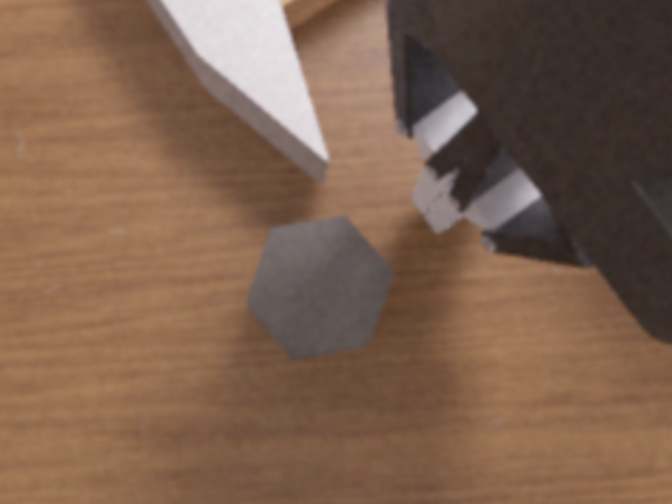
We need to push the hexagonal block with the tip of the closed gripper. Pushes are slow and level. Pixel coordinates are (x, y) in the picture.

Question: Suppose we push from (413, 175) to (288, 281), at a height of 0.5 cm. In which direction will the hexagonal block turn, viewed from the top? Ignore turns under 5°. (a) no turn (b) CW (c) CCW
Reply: c
